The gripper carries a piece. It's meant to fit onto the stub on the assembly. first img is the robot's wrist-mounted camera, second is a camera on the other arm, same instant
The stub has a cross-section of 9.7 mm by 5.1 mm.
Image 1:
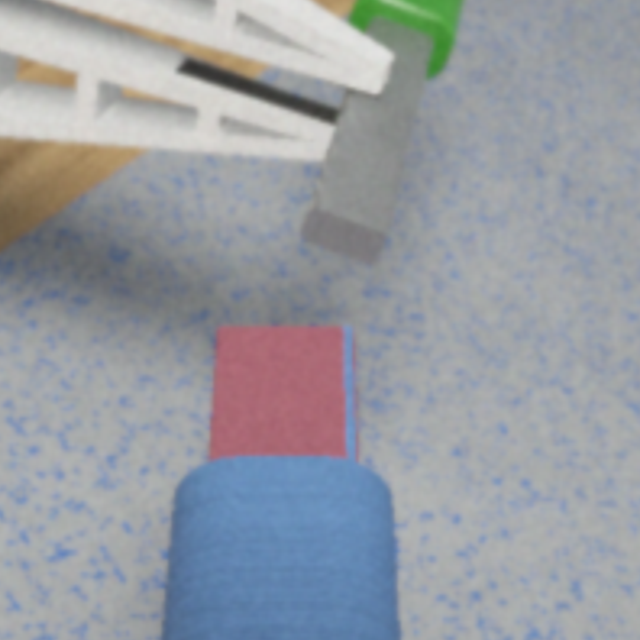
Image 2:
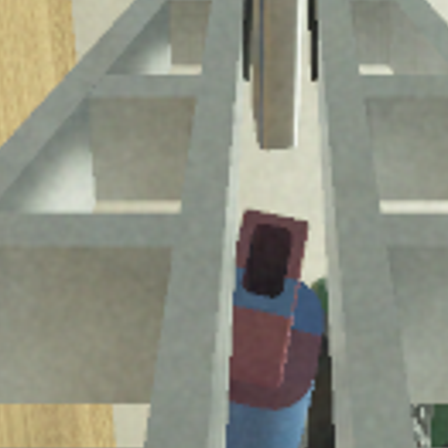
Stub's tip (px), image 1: (343, 236)
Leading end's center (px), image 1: (285, 357)
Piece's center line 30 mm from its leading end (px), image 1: (282, 593)
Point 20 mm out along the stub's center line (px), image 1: (313, 342)
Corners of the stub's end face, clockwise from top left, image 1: (310, 205), (389, 235), (374, 267), (297, 238)
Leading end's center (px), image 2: (267, 259)
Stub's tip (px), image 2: (273, 121)
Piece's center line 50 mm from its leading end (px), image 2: (246, 412)
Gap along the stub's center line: 23.1 mm
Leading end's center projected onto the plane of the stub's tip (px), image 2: (270, 134)
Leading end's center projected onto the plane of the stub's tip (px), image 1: (322, 234)

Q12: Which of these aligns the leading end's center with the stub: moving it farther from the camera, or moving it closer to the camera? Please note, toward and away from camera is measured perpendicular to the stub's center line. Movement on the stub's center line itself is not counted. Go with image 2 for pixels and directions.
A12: Farther

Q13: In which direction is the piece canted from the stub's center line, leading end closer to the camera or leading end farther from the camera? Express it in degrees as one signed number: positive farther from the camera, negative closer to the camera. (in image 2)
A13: -11

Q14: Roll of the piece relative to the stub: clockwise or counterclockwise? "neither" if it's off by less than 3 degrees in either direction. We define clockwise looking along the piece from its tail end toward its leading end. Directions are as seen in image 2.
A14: Counterclockwise
